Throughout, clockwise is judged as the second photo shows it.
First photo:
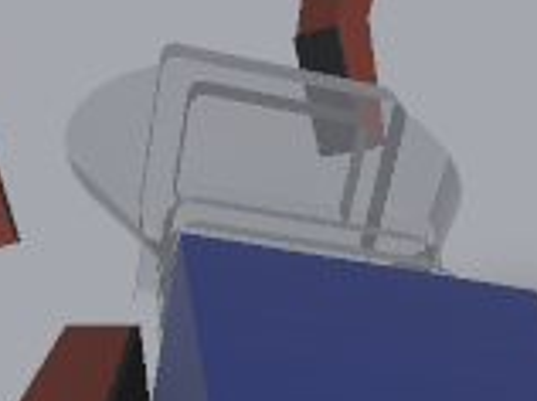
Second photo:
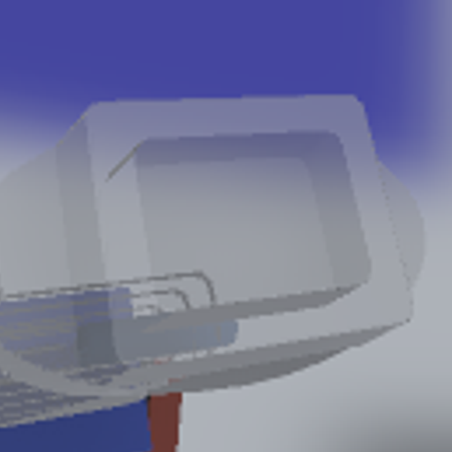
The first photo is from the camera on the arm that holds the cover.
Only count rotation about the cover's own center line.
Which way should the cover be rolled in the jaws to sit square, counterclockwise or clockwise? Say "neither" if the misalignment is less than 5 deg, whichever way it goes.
Clockwise
